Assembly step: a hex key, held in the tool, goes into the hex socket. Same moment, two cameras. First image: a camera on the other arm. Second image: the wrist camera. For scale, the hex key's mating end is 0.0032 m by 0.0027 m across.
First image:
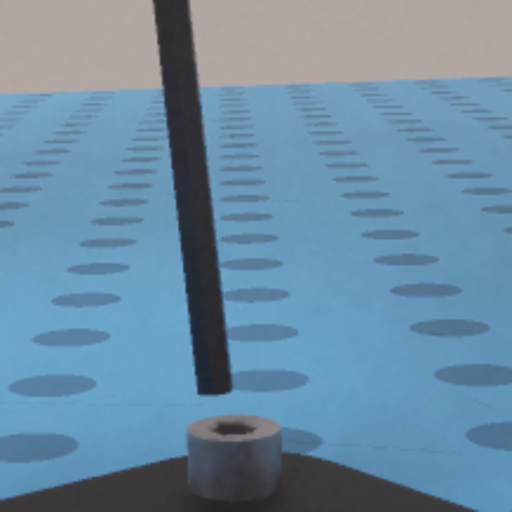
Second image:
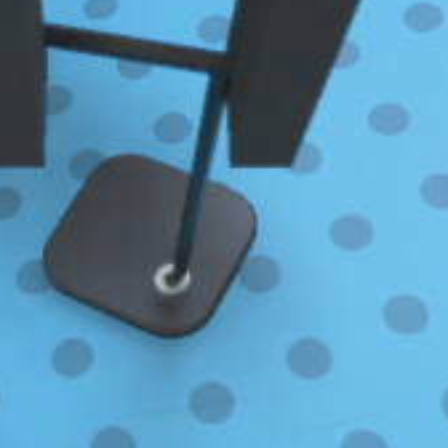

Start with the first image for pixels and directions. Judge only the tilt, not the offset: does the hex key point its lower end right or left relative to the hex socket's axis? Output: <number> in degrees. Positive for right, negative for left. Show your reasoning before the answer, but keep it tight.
Lower end at (215, 393)
30 mm back along its center line: (173, 19)
If it were straight, that would be at (204, 15)
The difference has a component of 31.5 px left
At about 12.78 px/mm, that's 31.5 / 12.78 = 2.5 mm
Its rear end leans asin(2.5 / 30) = 5° that way, so its lower end points right
Answer: 5
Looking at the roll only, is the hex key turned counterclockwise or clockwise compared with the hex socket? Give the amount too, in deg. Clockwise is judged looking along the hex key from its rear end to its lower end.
Unclear from this view: somewhere between 10° counterclockwise and 39° counterclockwise. I'd look again from closer, or from another side.
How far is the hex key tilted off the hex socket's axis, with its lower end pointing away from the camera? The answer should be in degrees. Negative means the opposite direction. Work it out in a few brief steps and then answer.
If it were straight, the hex key would be seen about 75° from end-on
It's seen about 83° from end-on
Its rear end leans 83 - 75 = 8° away from the camera, so its lower end points towards the camera
Answer: -8
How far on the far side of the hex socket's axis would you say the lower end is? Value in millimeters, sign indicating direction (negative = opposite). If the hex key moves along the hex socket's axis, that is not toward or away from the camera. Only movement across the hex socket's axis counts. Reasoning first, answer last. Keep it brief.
The first image: lower end at (215, 393), hex socket at (233, 427)
The second image: lower end at (178, 274), hex socket at (172, 279)
Let g be the gap along the axis, d the offset away from the first image's camera, and s the offset to the right in the first image
s ≈ -1.3 mm
In the first image it looks 2.8 mm out along the axis: 0.96 g + 0.28 d = 2.8
In the second image it looks 0.8 mm out along the axis: 0.48 g - 0.83 d - 0.28 s = 0.8
Solving: g = 2.6 mm, d = 1.0 mm
Answer: 1.0
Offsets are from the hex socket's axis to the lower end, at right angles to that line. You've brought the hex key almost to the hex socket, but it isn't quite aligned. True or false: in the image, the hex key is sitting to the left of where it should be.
True
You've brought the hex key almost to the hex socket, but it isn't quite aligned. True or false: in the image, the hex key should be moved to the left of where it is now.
False
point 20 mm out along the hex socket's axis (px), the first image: (226, 178)
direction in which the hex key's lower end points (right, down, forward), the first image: [0.11, 0.99, 0.02]
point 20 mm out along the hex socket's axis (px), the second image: (166, 230)
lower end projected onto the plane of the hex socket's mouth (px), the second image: (179, 279)
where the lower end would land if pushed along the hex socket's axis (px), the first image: (216, 424)
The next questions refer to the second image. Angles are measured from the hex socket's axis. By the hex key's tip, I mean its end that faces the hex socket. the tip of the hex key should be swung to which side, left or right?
right
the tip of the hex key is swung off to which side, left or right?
left
